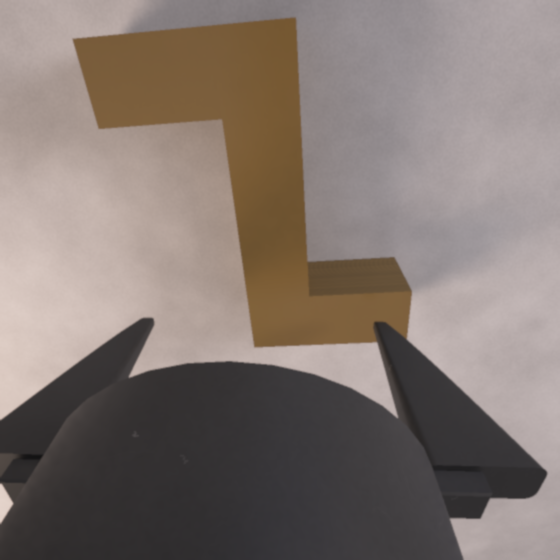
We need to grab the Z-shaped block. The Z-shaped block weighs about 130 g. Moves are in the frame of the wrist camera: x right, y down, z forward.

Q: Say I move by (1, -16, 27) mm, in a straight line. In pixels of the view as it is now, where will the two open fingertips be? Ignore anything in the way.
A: (176, 280) and (360, 282)

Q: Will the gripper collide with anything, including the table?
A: Yes.

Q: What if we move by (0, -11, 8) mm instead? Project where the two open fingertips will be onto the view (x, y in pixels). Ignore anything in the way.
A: (160, 292) and (368, 295)

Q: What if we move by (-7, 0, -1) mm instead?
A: (135, 321) and (355, 325)
